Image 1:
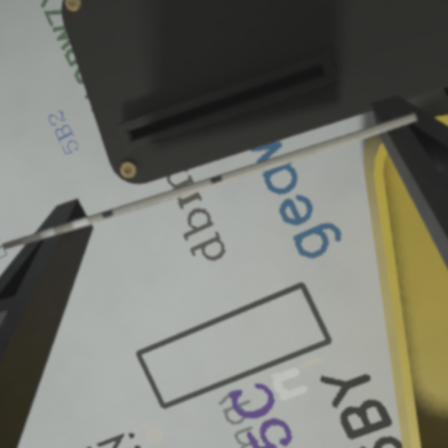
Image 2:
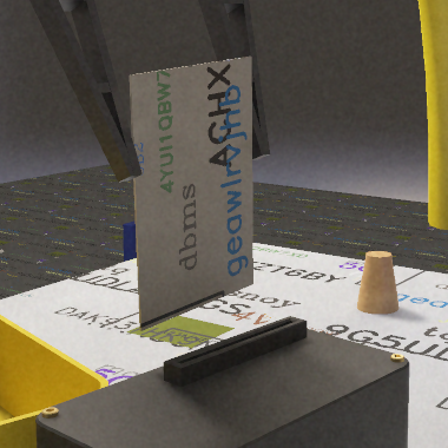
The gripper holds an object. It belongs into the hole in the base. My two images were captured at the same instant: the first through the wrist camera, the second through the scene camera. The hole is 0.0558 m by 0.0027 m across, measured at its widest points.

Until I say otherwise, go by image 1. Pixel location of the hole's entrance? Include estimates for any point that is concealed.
(223, 103)

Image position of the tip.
(241, 176)

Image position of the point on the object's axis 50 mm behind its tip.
(225, 179)

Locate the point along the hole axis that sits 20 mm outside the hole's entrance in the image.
(211, 102)

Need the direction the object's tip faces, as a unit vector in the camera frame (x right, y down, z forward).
[0.13, 0.01, 0.99]

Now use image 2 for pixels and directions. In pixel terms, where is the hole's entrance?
(239, 339)

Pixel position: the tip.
(199, 306)

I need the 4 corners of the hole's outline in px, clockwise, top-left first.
(175, 360), (290, 318), (296, 320), (181, 362)

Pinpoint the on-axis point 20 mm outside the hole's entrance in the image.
(239, 282)

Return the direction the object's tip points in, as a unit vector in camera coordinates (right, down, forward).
[-0.01, 0.97, 0.26]

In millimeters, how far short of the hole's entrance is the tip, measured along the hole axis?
7 mm

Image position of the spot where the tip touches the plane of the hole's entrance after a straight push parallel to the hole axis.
(200, 326)

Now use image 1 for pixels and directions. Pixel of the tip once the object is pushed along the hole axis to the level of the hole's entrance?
(244, 173)

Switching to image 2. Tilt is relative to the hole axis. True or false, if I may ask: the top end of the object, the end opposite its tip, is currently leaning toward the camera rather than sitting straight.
True

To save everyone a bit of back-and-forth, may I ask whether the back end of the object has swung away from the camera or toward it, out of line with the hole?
Toward

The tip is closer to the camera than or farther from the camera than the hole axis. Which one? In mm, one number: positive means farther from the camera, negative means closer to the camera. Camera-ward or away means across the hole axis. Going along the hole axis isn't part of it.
15

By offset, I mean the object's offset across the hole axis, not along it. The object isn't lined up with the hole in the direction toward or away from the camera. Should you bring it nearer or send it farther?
Nearer

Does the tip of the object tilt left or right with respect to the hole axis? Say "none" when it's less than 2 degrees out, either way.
none

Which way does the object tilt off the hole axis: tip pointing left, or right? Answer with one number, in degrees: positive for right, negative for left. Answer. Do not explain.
0

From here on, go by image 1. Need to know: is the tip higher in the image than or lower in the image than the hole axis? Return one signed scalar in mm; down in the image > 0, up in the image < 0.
19

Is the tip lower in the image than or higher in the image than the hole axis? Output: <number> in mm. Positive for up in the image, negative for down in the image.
-19

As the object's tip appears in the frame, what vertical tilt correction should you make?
Tip tilted up

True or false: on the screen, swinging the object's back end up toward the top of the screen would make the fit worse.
True
